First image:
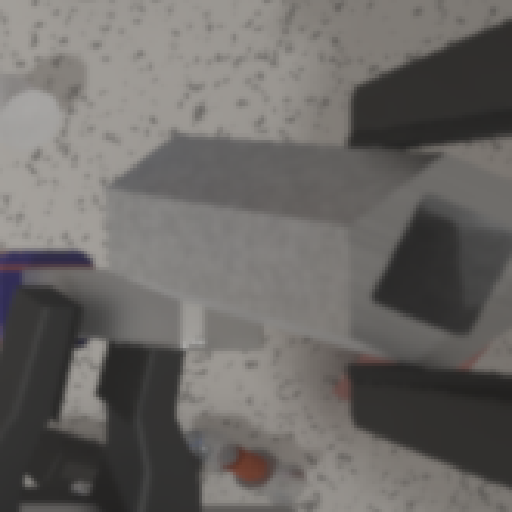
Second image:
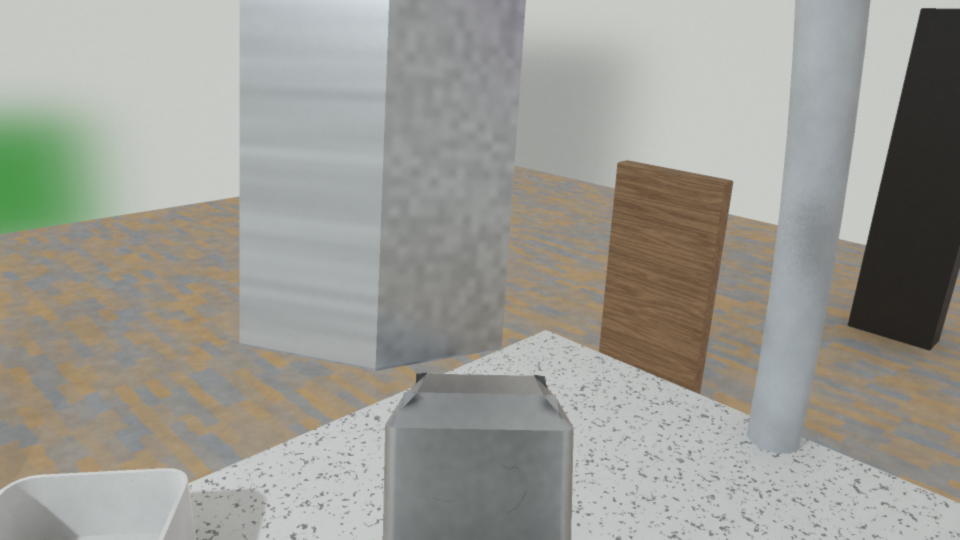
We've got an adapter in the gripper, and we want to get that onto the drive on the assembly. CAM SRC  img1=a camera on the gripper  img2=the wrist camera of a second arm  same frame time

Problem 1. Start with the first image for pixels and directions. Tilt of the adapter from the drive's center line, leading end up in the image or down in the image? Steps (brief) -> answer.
Leading end at (177, 218)
30 mm back along its center line: (348, 249)
If it were straight, that would be at (341, 206)
The difference has a component of 42.6 px down in the image
At about 8.16 px/mm, that's 42.6 / 8.16 = 5.2 mm
Its back end leans asin(5.2 / 30) = 10° that way, so its leading end points up in the image
Final answer: Up

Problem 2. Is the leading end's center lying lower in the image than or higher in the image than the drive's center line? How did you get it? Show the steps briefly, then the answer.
Leading end at (177, 218), drive at (232, 309)
Gap along the axis ≈ 2.7 mm
Pushed straight on, it lands at (165, 218)
Its miss has a component of 90.9 px up in the image
Scale that way ≈ 6.56 px/mm
Offset = 90.9 / 6.56 = 13.9 mm
Final answer: Higher

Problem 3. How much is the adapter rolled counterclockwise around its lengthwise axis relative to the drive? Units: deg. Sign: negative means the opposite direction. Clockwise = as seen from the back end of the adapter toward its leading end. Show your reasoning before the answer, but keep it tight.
Across its leading end, its midline runs from (144, 286) to (211, 148)
Matched to the drive, that would run from (168, 290) to (186, 143)
So it's rolled about 21° clockwise
Final answer: -21

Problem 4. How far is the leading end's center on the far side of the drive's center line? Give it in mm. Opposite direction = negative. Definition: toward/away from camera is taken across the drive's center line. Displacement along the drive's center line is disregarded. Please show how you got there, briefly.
The first image: leading end at (177, 218), drive at (232, 309)
The second image: leading end at (374, 328), drive at (480, 383)
Let g be the gap along the axis, d the offset away from the first image's camera, and s the offset downward in the first image
s ≈ -13.8 mm
In the first image it looks -7.2 mm out along the axis: 0.58 g + 0.81 d + 0.05 s = -7.2
In the second image it looks 4.9 mm out along the axis: 0.99 g - 0.16 s = 4.9
Solving: g = 2.7 mm, d = -10.0 mm
Final answer: -10.0

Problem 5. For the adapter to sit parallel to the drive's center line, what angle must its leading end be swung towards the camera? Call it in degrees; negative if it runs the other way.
-2

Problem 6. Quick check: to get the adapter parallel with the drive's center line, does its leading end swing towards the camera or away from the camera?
Away
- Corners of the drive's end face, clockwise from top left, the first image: (197, 274), (266, 274), (266, 343), (197, 343)
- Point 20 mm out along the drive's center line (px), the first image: (339, 314)
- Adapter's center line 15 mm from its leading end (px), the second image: (380, 168)
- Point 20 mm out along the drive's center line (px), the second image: (486, 116)
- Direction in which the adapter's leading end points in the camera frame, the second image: [-0.06, 0.98, 0.18]
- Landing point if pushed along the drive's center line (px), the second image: (373, 357)

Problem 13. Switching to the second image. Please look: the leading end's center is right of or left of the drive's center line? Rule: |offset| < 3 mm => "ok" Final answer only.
Left

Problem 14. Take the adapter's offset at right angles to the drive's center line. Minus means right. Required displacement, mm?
-8.9 mm
